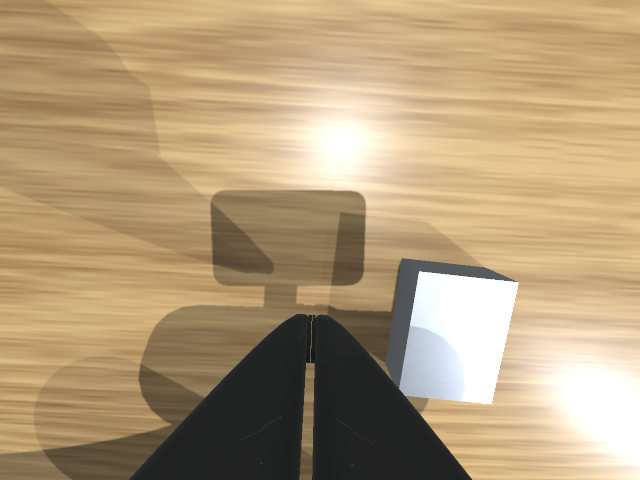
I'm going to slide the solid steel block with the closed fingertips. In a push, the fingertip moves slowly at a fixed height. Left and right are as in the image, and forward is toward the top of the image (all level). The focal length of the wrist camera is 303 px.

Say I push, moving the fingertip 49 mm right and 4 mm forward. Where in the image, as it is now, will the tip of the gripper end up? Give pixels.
(433, 310)

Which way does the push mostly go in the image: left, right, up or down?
right

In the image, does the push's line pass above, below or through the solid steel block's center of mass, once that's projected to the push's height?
Above it

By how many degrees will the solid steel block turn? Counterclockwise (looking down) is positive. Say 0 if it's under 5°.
-22
